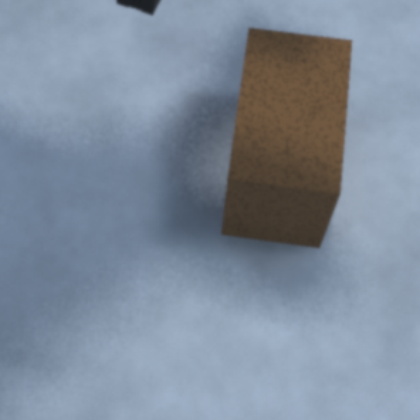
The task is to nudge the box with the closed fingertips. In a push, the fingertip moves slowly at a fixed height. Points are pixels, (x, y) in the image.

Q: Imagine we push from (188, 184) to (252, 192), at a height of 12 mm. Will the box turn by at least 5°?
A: Yes
